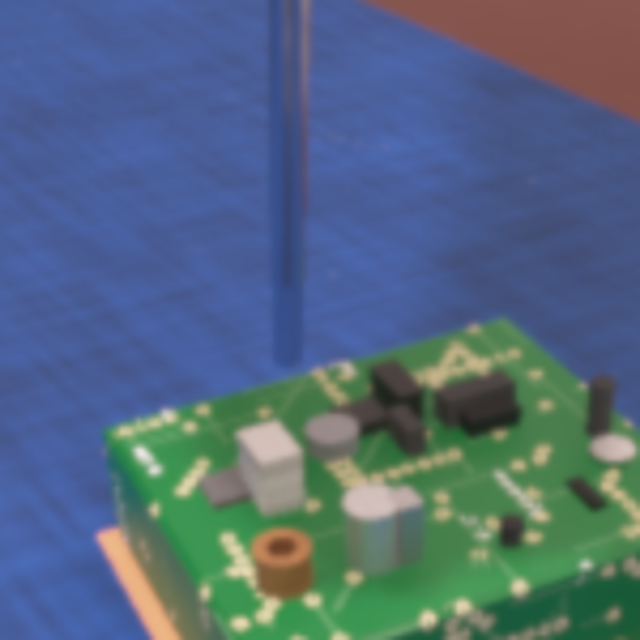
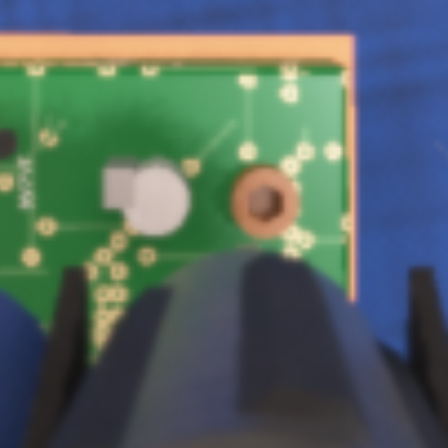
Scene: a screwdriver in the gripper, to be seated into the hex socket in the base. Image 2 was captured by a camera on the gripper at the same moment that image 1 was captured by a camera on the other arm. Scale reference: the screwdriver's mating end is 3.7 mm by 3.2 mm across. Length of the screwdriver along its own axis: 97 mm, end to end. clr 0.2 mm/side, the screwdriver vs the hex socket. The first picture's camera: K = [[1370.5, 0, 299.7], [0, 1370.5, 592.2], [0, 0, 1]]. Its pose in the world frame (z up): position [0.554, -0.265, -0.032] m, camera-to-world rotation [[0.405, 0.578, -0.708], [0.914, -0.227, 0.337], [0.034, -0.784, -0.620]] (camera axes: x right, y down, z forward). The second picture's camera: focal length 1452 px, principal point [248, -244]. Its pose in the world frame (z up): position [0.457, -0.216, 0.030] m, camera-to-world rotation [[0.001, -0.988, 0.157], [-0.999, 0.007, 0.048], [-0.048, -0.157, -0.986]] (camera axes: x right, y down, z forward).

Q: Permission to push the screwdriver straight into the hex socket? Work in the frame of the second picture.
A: No. Tilt the screwdriver's rear end 2 deg to the right and 3 deg toward the bottom of the picture, pivoting on its tip. Turn it 21 deg anticlockwise, as seen from its rear end. Shift the screwdriver 0.003 m to the right and 0.002 m toward the top of the picture. Then slide it straight in.
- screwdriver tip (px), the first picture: [287, 360]
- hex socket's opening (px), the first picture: [281, 546]
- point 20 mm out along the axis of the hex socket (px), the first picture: [271, 405]
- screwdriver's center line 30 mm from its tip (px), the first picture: [288, 91]
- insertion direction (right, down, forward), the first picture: [0.05, 0.76, 0.65]
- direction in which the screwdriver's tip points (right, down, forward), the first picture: [-0.01, 0.74, 0.67]
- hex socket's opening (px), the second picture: [265, 203]
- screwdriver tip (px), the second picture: [248, 262]
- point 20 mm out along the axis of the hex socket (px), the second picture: [277, 235]
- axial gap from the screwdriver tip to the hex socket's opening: 0.024 m
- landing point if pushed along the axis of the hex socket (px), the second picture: [238, 219]
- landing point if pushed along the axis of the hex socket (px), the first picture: [297, 532]
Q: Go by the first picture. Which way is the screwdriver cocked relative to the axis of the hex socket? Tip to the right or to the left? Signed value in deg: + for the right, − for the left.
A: -3
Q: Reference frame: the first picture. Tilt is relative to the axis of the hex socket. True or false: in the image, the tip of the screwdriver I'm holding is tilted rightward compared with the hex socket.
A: False
